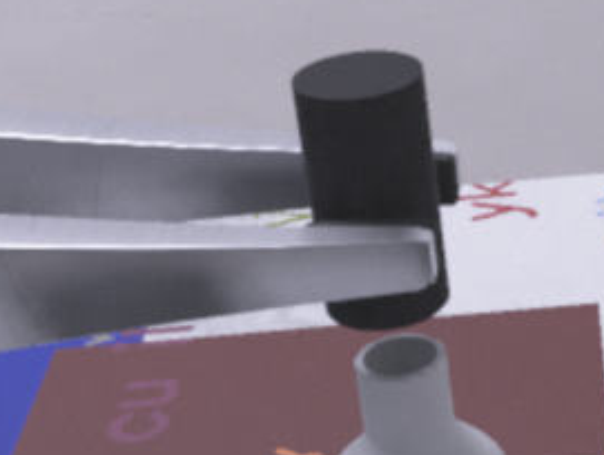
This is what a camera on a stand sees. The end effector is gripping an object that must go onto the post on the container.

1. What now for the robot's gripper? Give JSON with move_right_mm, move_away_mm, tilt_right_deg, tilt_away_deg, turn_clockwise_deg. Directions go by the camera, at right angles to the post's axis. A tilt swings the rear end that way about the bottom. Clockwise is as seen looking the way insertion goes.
{"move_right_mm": 0.6, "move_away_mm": 0.6, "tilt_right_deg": 0, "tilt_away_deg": -1, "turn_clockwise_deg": 0}

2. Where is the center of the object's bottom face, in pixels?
(388, 301)

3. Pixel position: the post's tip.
(400, 355)

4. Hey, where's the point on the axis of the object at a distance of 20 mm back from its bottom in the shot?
(368, 158)

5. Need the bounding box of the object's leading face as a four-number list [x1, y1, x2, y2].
[326, 272, 450, 332]

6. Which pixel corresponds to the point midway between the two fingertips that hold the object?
(446, 211)

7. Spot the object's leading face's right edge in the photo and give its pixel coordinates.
(450, 293)

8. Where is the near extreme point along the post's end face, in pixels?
(403, 379)

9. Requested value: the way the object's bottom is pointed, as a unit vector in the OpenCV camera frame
[0.07, 0.90, 0.43]

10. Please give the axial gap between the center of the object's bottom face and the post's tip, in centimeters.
0.85

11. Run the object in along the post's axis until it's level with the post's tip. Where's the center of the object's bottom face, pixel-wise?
(396, 359)

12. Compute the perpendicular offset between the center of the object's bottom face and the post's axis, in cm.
0.08
